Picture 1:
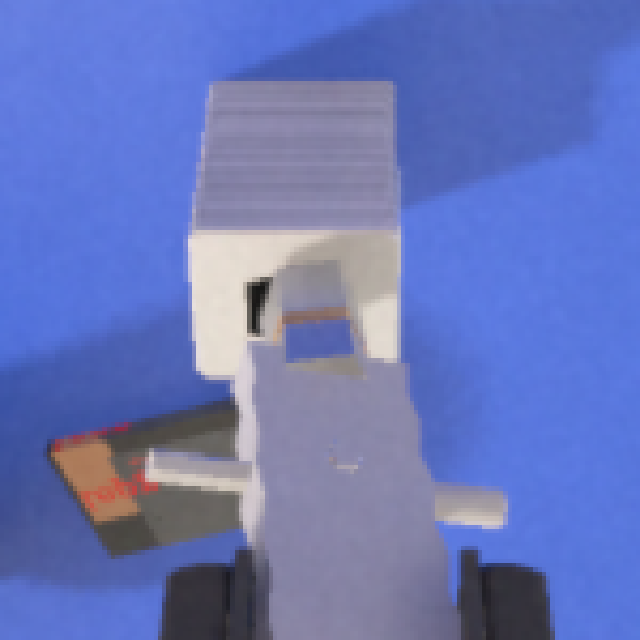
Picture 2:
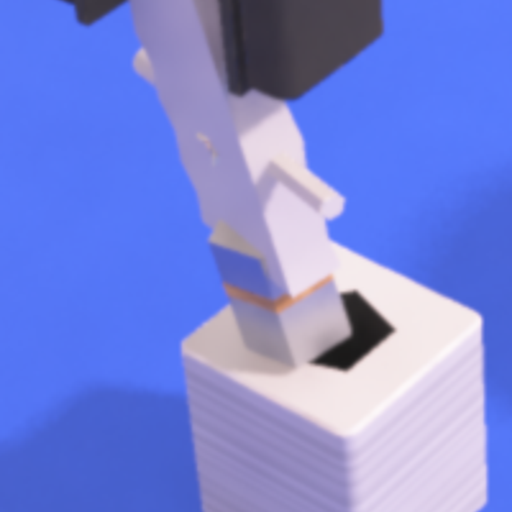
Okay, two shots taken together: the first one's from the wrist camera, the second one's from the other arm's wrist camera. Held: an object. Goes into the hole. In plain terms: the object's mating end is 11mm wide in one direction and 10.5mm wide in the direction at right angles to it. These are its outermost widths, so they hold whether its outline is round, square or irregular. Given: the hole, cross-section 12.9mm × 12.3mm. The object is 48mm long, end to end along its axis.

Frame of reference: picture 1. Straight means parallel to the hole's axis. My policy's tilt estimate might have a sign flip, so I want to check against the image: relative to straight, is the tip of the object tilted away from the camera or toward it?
The tip is tilted away from the camera.
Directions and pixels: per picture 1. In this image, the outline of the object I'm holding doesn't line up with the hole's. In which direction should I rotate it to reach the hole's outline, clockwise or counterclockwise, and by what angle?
Counterclockwise, 16°.
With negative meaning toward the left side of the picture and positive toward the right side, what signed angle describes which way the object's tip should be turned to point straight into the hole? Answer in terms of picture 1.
+7°
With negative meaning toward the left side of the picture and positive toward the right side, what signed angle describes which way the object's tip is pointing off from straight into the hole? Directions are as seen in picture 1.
-7°
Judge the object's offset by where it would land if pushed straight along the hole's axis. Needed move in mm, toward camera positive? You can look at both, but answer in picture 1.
-3.0 mm
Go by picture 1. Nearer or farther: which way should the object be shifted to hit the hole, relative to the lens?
Farther
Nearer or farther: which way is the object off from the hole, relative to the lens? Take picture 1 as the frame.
Nearer
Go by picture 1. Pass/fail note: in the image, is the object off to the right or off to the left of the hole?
Off to the right
